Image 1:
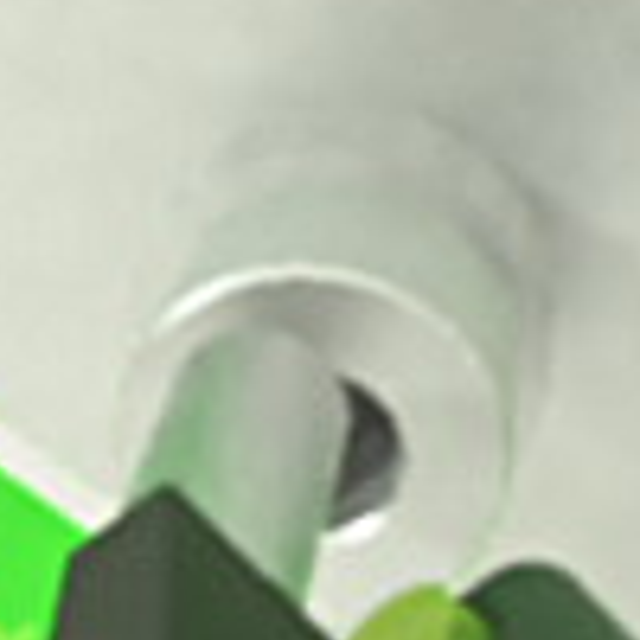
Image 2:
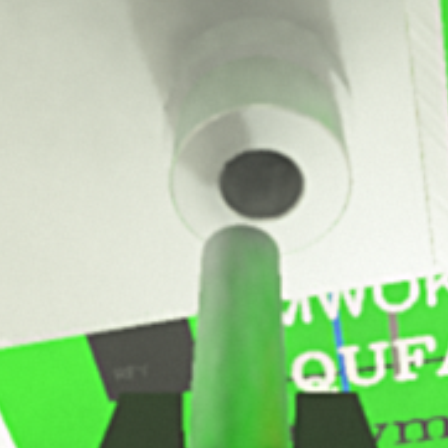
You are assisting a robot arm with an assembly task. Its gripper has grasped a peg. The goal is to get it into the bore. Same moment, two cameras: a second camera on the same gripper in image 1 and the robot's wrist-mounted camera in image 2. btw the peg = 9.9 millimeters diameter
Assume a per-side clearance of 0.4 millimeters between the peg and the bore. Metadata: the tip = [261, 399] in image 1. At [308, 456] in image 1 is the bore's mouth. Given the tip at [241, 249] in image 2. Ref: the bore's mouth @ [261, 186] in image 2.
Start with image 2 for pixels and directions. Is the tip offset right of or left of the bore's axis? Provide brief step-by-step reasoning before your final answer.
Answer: Tip at [241, 249], bore at [261, 186]
Gap along the axis ≈ 5.3 mm
Pushed straight in, it lands at [241, 224]
Its miss has a component of 20.3 px left
Scale that way ≈ 7.75 px/mm
Offset = 20.3 / 7.75 = 2.6 mm
Answer: Left

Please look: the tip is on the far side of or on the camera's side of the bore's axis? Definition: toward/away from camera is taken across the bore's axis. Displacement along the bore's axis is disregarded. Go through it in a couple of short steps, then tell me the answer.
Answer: Image 2: tip at [241, 249], bore at [261, 186]
Image 1: tip at [261, 399], bore at [308, 456]
Let g be the gap along the axis, d the offset away from image 2's camera, and s the offset to the right in image 2
s ≈ -2.6 mm
In image 2 it looks 7.8 mm out along the axis: 0.54 g + 0.84 d + 0.02 s = 7.8
In image 1 it looks -2.3 mm out along the axis: 0.48 g - 0.51 d + 0.72 s = -2.3
Solving: g = 5.4 mm, d = 5.9 mm
Answer: Far side

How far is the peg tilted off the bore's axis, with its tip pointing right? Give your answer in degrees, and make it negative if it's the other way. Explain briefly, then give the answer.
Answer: Tip at [241, 249]
20 mm back along its center line: [240, 361]
If it were straight, that would be at [240, 361]
The difference has a component of 0.0 px right
At about 9.33 px/mm, that's 0.0 / 9.33 = 0.0 mm
Its back end leans asin(0.0 / 20) = 0° that way
Answer: 0

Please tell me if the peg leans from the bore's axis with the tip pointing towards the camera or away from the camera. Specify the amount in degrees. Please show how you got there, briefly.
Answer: If it were straight, the peg would be seen about 37° from end-on
It's seen about 37° from end-on
Its back end leans 37 - 37 = 0°
Answer: 0°
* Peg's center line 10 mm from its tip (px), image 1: [233, 486]
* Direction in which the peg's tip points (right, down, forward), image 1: [0.12, -0.32, 0.94]
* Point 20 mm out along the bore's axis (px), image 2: [263, 286]
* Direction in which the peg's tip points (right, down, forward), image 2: [-0.06, -0.55, 0.83]
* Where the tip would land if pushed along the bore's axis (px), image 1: [274, 357]
